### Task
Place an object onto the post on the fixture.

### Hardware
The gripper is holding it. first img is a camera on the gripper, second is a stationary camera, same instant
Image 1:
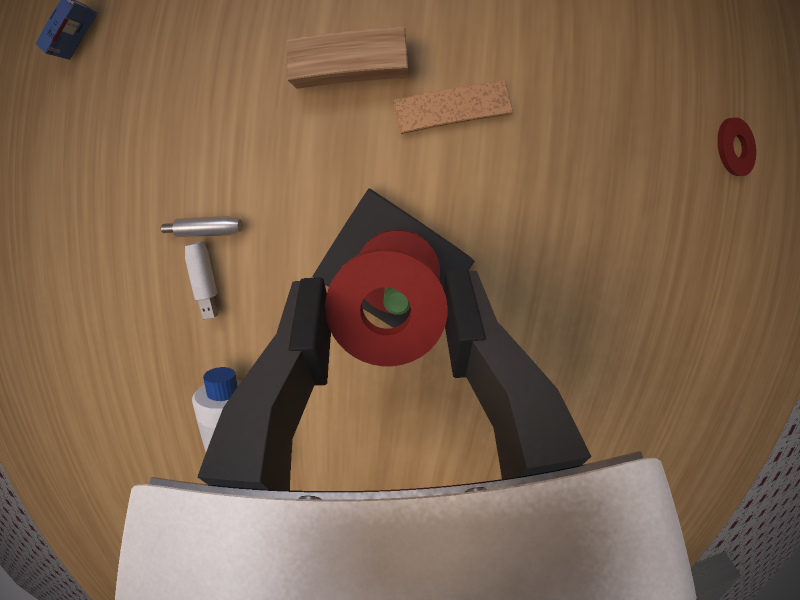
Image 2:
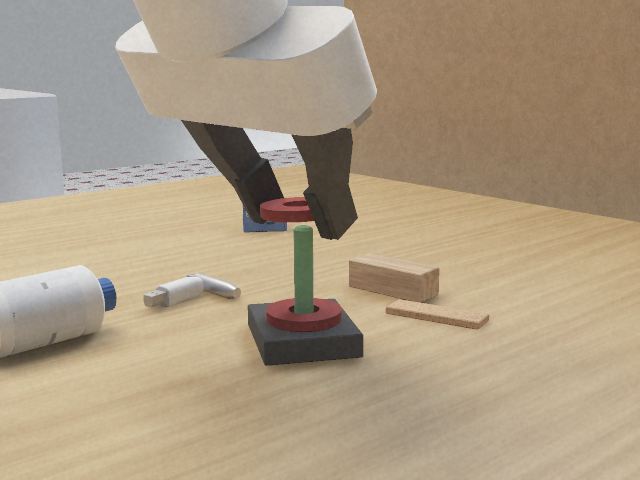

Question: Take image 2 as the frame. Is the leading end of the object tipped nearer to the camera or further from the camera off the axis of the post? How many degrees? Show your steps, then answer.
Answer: If it were straight, the object would be seen about 78° from end-on
It's seen about 79° from end-on
Its tail end leans 79 - 78 = 1° further from the camera, so its leading end points nearer to the camera
=> Nearer, 1°
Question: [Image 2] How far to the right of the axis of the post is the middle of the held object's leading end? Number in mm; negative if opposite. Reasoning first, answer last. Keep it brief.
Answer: Leading end at (299, 214), post at (303, 226)
Gap along the axis ≈ 5.9 mm
Pushed straight on, it lands at (299, 225)
Its miss has a component of 4.2 px to the left
Scale that way ≈ 1.88 px/mm
Offset = 4.2 / 1.88 = 2.2 mm
=> -2.2
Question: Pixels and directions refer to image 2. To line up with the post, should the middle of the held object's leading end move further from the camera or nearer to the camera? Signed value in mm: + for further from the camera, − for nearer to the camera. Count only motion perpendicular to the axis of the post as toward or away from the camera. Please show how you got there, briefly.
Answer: Image 2: leading end at (299, 214), post at (303, 226)
Image 1: leading end at (386, 305), post at (397, 302)
Let g be the gap along the axis, d the offset away from image 2's camera, and s the offset to the right in image 2
s ≈ -2.2 mm
In image 2 it looks 6.4 mm out along the axis: 0.98 g + 0.22 d = 6.4
In image 1 it looks 1.2 mm out along the axis: 0.3 g - 0.68 d - 0.67 s = 1.2
Solving: g = 5.9 mm, d = 3.0 mm
=> -3.0
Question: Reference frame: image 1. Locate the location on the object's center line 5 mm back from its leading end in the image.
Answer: (385, 310)
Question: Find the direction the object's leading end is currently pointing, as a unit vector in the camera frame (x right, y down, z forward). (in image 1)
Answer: [0.03, -0.32, 0.95]
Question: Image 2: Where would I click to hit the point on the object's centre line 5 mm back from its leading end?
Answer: (298, 205)
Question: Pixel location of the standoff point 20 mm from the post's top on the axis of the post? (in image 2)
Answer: (303, 189)
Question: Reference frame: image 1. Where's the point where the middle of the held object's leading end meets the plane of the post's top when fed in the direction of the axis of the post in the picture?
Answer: (387, 300)
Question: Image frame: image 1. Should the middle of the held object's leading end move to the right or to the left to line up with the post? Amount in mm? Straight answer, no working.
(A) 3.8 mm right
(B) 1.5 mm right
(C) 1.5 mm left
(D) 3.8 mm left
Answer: A
